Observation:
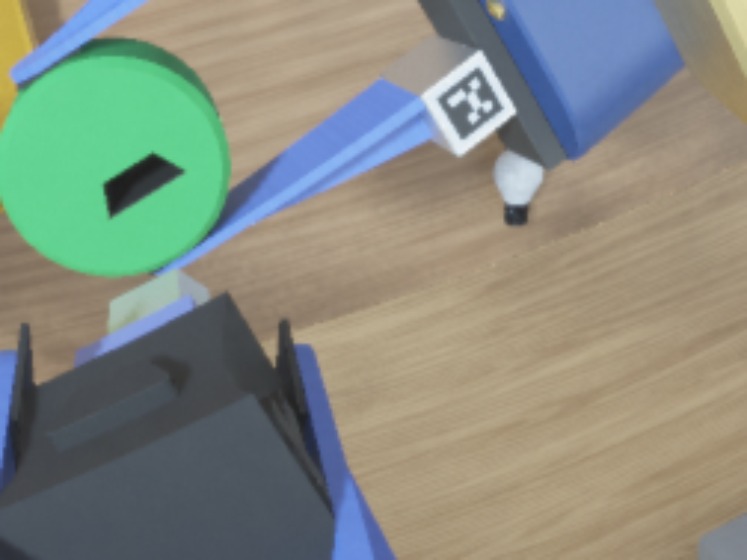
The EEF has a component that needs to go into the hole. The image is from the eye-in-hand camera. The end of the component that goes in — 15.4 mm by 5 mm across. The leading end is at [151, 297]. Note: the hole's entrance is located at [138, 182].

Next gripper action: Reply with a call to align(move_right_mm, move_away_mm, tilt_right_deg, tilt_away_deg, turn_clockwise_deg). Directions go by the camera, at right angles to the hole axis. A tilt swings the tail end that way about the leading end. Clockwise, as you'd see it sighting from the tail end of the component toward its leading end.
align(-1.3, 4.5, 0, 3, -4)
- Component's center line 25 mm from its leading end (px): [155, 376]
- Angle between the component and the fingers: 16.1°
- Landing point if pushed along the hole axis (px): [143, 161]
